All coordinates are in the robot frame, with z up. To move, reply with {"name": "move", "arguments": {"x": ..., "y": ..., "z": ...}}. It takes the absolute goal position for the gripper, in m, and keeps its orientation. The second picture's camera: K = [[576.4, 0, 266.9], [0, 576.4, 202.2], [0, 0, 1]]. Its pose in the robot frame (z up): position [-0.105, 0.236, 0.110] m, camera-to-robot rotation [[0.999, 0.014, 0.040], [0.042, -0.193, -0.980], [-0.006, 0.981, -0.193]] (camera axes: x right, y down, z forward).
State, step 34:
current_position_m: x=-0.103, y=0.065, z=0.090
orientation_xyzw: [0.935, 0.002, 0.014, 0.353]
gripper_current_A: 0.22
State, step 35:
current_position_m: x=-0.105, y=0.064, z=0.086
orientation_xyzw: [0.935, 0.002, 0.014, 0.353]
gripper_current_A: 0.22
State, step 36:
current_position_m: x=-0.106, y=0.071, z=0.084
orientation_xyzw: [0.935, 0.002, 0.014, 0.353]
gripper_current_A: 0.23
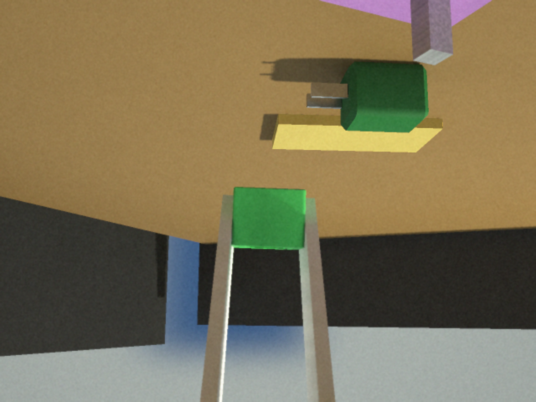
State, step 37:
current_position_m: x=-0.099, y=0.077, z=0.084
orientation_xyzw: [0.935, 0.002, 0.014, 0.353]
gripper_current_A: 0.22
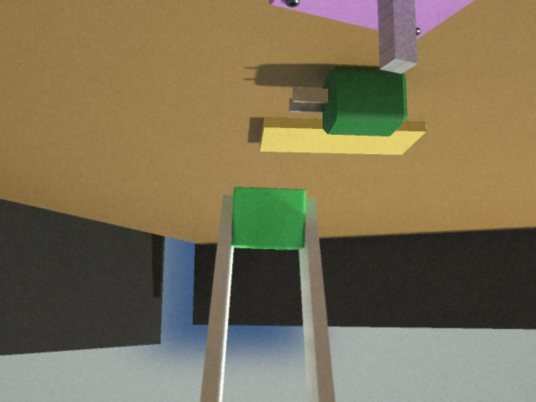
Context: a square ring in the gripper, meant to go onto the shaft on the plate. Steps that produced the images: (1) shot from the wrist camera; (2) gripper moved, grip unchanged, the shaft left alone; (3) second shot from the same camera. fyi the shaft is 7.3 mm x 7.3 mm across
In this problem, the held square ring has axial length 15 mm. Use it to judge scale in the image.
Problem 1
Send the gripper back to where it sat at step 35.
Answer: {"name": "move", "arguments": {"x": -0.105, "y": 0.064, "z": 0.086}}
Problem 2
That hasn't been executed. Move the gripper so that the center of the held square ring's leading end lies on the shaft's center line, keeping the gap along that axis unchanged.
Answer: {"name": "move", "arguments": {"x": -0.064, "y": 0.084, "z": 0.084}}
